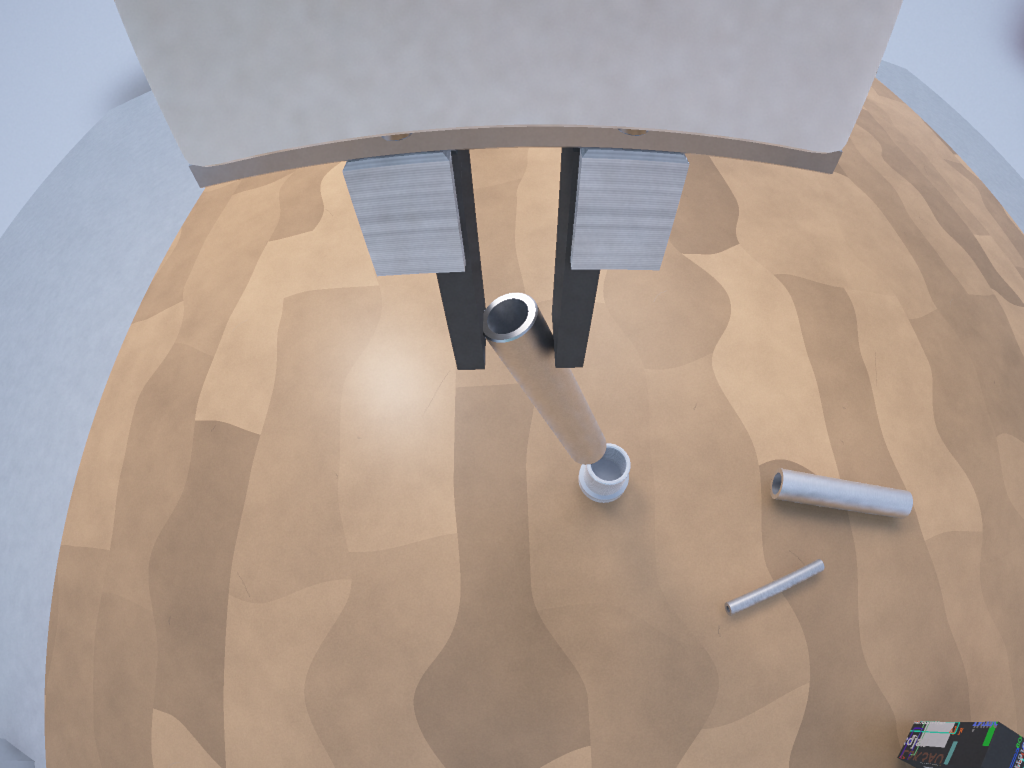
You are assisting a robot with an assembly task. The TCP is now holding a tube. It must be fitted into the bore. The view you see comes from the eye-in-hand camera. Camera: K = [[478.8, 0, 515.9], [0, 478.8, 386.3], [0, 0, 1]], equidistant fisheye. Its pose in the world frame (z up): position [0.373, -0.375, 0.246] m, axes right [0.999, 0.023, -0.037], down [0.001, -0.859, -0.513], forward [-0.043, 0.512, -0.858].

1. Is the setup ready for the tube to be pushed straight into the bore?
Not yet. Swing the tube's back end 17° to the right and 7° away from the viewer, pivoting on its tip. Move the tube 11 mm to the right and 5 mm away from the viewer. Then guide it straight in.
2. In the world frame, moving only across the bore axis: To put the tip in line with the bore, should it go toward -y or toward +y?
+y
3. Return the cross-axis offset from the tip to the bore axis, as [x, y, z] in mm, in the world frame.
[11.5, 1.1, 0.0]
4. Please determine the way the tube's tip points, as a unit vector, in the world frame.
[0.32, 0.01, -0.95]
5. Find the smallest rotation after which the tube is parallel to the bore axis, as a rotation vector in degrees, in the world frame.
[-1, 18, 0]
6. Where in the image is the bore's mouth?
(608, 463)
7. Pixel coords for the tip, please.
(587, 446)
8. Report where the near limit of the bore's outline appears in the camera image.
(604, 479)
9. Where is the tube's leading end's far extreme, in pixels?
(592, 428)
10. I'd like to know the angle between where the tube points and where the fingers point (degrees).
20°
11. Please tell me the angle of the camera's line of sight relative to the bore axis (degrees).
23°
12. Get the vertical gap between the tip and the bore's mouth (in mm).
21 mm
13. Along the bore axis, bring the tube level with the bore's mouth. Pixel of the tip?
(582, 466)
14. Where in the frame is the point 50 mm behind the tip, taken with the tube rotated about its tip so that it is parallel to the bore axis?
(602, 379)
